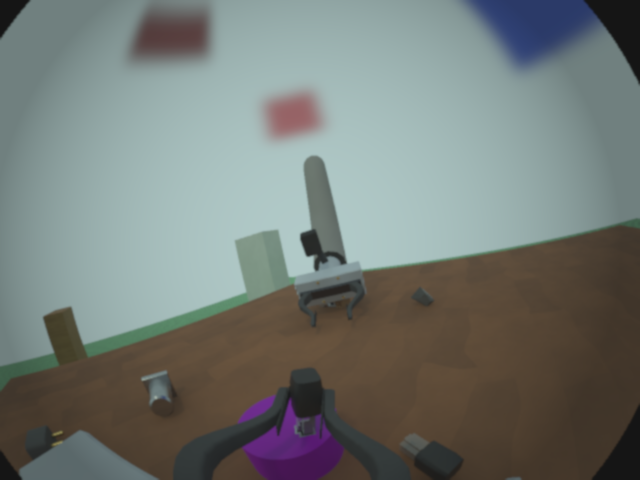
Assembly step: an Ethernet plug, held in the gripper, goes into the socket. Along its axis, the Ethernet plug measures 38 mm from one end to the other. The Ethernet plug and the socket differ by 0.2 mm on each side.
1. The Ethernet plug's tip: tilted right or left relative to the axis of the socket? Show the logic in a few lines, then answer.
Tip at (306, 427)
30 mm back along its center line: (305, 387)
If it were straight, that would be at (294, 389)
The difference has a component of 11.6 px right
At about 1.97 px/mm, that's 11.6 / 1.97 = 5.9 mm
Its top leans asin(5.9 / 30) = 11° that way, so its tip points left
=> Left
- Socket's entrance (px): (306, 427)
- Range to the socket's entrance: 14.6 cm
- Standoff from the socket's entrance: 2.0 mm
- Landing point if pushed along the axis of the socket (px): (307, 429)
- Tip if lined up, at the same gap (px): (305, 425)
